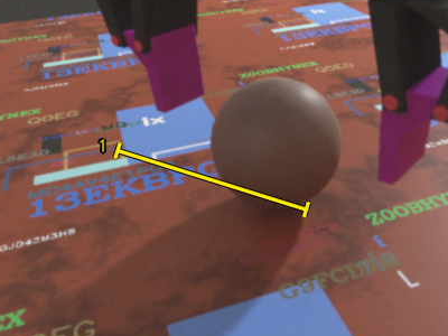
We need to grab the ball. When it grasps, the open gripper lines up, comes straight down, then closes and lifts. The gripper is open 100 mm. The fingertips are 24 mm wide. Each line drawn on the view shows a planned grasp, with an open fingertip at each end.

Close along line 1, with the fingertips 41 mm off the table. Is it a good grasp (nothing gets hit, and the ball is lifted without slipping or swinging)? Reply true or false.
false
